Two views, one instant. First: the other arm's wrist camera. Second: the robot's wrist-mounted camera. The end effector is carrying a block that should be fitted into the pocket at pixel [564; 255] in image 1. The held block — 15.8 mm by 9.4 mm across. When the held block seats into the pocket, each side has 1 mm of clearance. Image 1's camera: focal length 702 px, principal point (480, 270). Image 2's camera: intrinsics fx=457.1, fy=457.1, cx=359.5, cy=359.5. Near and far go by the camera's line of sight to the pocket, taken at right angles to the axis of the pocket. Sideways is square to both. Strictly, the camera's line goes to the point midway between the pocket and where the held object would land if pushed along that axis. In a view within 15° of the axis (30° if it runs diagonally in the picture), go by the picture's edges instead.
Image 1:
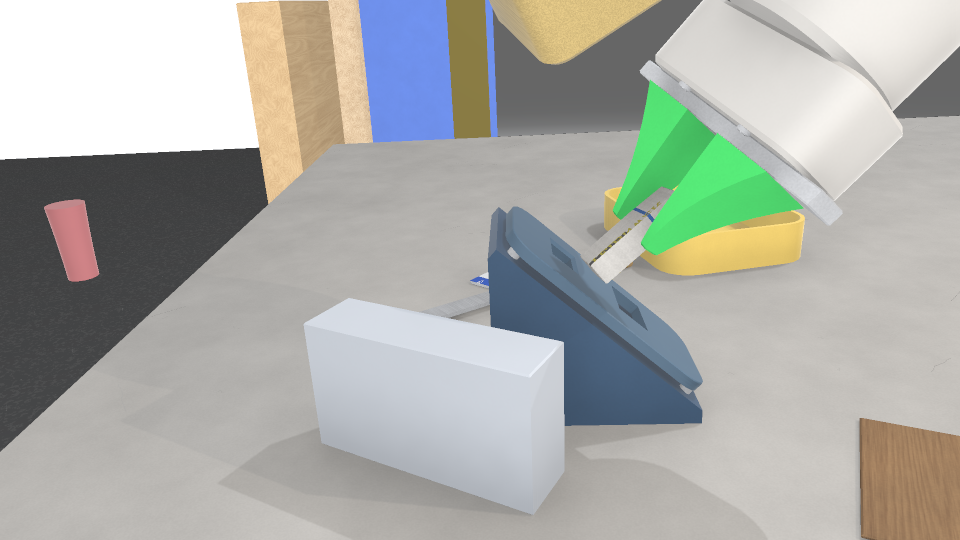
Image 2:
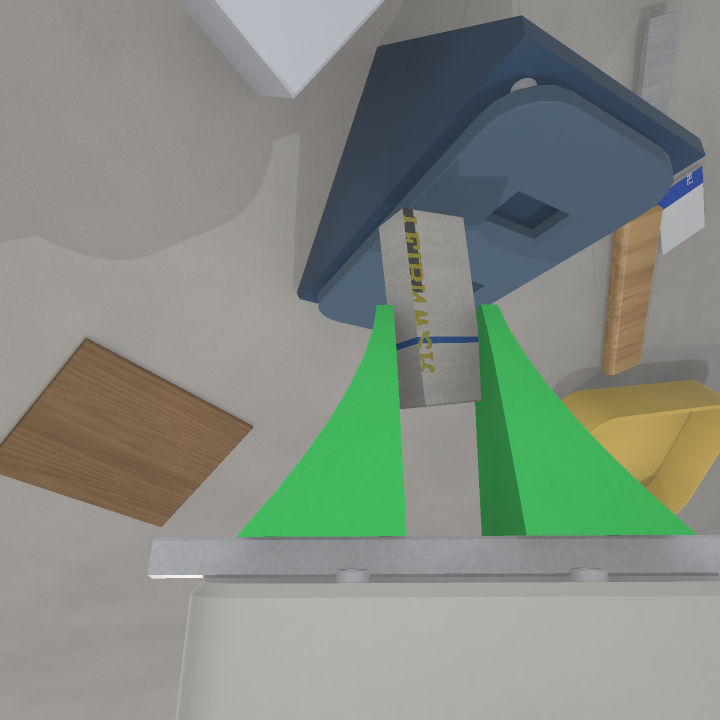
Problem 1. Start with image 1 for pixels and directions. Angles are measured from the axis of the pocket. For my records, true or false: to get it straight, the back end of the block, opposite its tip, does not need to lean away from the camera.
True
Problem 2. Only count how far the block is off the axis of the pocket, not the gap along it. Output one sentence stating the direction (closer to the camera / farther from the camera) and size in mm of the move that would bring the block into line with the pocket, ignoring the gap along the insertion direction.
Move it 29.1 mm farther from the camera.
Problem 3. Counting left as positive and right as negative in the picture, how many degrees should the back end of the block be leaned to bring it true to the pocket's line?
6°
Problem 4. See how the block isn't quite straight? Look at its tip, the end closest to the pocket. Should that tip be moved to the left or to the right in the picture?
Right
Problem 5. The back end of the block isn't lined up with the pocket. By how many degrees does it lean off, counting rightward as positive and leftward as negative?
+6°
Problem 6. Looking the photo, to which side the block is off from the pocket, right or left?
Right
